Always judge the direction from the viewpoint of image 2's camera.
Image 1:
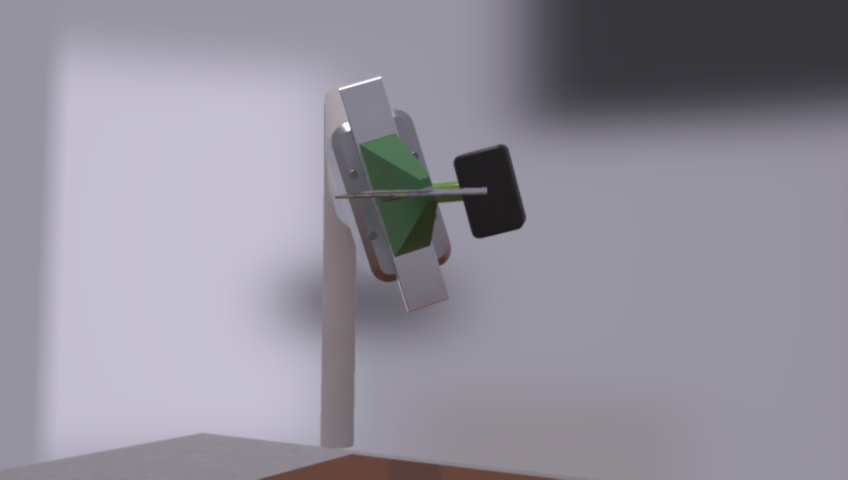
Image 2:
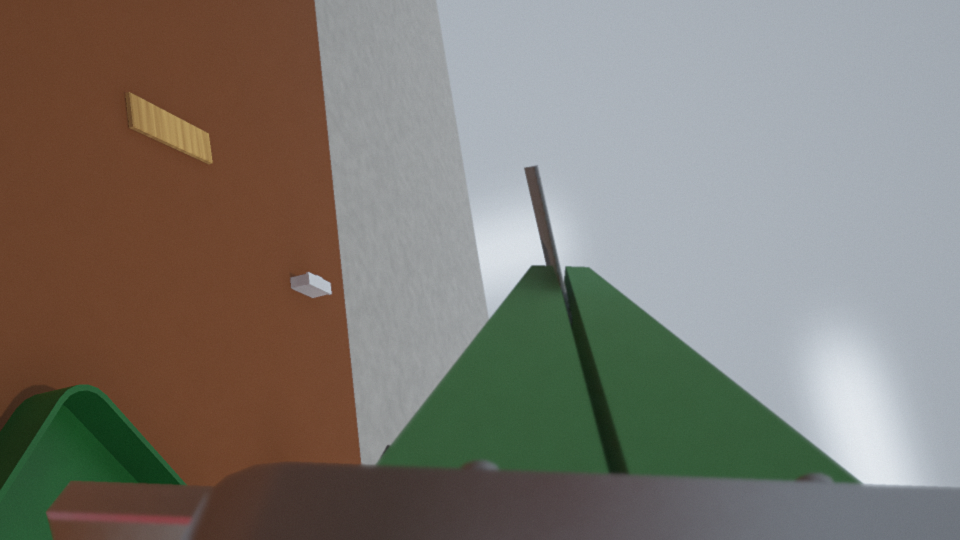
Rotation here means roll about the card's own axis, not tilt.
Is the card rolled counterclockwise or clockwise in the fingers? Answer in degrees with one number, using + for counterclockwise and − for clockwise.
15
